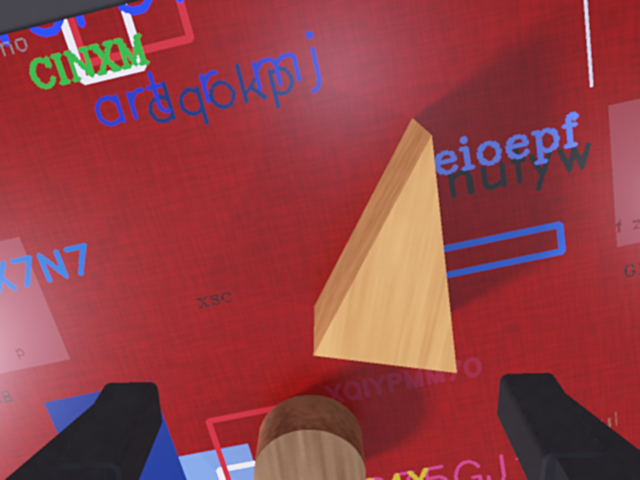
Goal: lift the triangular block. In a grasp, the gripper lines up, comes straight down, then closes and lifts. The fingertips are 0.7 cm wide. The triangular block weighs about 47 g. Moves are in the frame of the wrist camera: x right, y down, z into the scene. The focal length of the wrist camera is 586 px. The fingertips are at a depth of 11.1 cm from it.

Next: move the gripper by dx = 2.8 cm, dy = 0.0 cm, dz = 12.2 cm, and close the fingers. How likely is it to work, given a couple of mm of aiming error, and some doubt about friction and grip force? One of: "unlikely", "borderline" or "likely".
borderline

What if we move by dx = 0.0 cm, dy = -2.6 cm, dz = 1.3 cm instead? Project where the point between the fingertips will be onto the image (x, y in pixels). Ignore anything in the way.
(327, 260)

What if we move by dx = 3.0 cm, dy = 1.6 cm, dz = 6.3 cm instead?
(425, 394)

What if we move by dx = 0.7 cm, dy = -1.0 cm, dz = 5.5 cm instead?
(351, 312)

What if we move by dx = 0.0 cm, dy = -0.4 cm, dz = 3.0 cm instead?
(327, 348)

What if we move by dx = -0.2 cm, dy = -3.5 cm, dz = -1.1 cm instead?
(318, 210)

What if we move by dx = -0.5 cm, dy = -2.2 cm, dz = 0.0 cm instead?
(301, 281)

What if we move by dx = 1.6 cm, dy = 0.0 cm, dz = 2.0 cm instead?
(400, 375)
